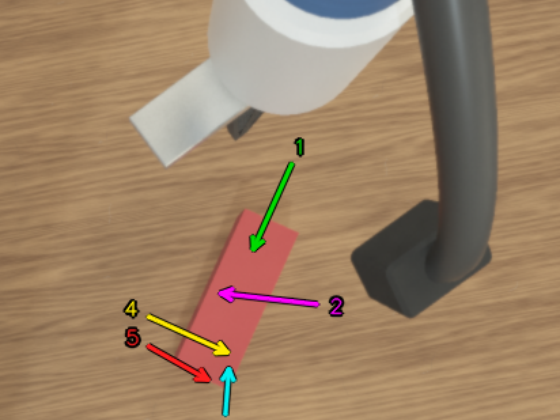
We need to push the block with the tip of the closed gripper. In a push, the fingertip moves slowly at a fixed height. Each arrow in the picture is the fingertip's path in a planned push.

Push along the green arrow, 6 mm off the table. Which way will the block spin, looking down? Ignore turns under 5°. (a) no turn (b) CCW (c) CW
a
